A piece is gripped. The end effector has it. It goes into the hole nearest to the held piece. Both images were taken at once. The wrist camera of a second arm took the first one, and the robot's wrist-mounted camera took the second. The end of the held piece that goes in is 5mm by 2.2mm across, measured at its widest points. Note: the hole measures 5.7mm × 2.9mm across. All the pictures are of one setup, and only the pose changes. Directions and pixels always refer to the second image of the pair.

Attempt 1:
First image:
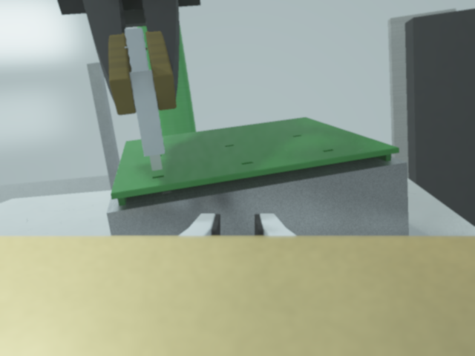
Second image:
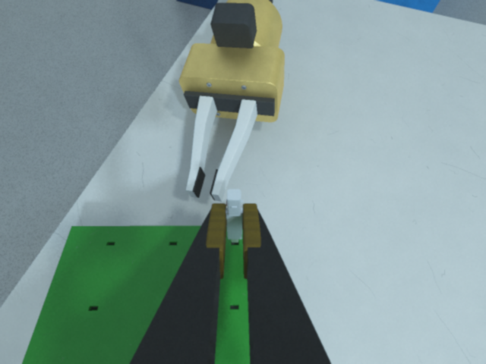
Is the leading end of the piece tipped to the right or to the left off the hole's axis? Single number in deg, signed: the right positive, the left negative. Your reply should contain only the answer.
0
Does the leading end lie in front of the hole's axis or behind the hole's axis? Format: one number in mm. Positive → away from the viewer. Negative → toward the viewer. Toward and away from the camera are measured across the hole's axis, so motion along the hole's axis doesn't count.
0.0
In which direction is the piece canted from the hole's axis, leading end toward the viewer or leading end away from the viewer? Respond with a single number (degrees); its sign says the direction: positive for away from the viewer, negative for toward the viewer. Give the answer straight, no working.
0
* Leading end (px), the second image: (234, 241)
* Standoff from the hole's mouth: 3.7 mm

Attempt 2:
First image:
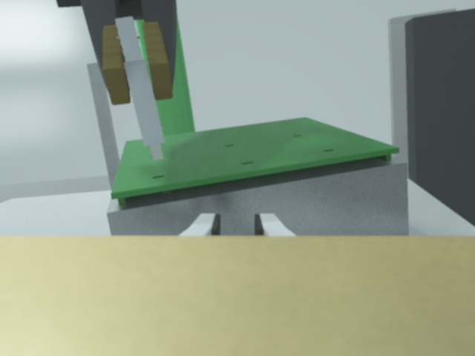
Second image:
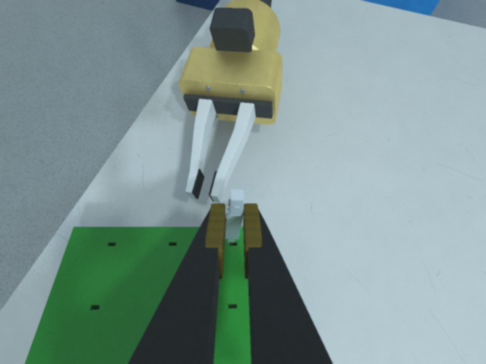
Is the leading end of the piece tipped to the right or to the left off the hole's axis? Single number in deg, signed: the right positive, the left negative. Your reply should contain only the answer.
-4
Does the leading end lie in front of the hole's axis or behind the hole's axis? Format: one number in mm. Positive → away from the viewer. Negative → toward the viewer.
-1.3
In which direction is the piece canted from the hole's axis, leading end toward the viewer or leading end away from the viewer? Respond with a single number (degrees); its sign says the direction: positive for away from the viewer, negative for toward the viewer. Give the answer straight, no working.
0
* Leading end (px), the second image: (231, 240)
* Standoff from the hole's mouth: 8.6 mm
